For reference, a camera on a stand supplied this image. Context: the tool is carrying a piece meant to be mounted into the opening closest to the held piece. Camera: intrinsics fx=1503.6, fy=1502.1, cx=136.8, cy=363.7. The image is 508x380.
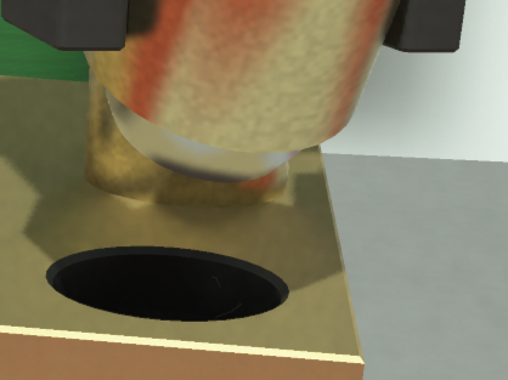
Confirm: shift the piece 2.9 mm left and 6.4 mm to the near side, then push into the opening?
No. That move goes the wrong way. Swing the piece's top 11 degrees left and 25 degrees to the far side, pivoting on its leading end. Shift the piece 2.9 mm left and 6.4 mm to the far side. Then push it straight in.
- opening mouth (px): (167, 281)
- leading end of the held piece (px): (201, 121)
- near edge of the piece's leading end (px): (189, 176)
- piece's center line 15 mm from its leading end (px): (232, 25)
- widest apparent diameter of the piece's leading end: 183 px
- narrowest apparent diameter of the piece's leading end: 108 px
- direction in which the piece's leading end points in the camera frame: [-0.22, 0.67, 0.71]
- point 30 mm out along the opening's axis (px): (184, 65)

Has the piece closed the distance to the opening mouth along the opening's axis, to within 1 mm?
no
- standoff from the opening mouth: 24.0 mm
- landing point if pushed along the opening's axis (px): (187, 296)
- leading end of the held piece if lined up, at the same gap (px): (180, 110)
